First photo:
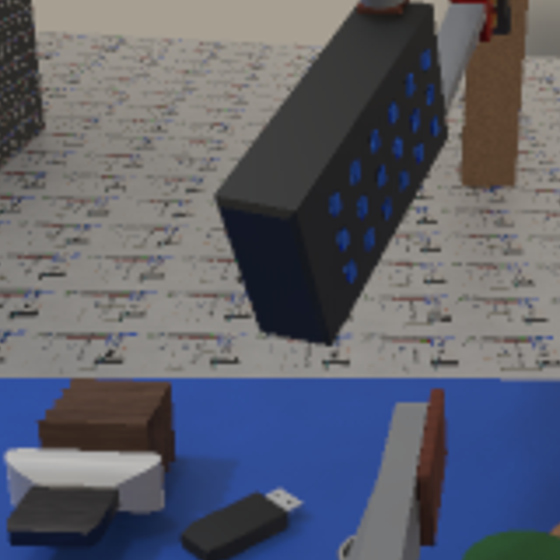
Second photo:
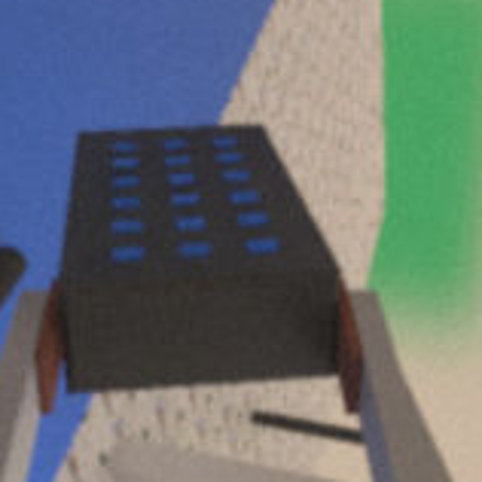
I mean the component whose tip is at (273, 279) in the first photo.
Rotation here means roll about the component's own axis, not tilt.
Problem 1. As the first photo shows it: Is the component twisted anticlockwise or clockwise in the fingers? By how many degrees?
1.4° clockwise
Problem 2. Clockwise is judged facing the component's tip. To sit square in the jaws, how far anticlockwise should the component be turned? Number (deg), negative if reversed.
1.4
